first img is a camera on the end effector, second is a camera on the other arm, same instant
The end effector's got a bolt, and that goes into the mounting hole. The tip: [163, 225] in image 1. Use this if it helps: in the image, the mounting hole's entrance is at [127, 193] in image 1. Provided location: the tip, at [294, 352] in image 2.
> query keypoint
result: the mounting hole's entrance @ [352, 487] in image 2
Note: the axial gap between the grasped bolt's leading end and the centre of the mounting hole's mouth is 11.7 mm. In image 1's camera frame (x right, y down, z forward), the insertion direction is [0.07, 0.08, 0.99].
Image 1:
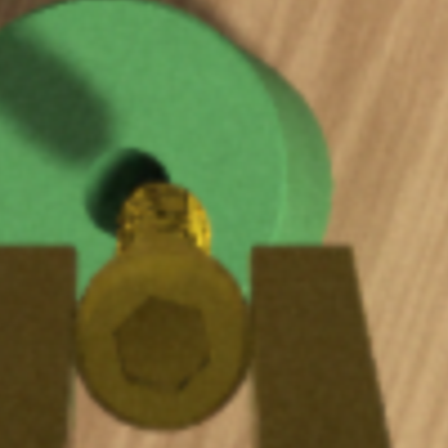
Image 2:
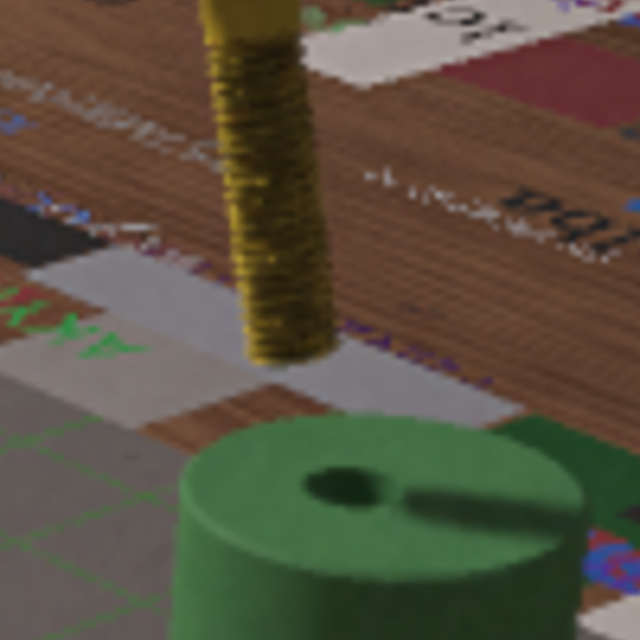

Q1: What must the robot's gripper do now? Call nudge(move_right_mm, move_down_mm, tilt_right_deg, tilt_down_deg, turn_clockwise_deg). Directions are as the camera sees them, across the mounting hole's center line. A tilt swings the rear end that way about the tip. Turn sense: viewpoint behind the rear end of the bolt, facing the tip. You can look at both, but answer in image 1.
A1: nudge(-4.9, -2.9, -7, -9, 0)
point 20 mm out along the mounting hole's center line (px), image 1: [93, 190]
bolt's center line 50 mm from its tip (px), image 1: [163, 341]
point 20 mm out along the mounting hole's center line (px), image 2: [372, 260]
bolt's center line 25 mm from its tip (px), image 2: [256, 53]
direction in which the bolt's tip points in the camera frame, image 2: [0.16, 0.91, 0.38]
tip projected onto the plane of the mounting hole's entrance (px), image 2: [283, 482]
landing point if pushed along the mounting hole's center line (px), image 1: [180, 225]
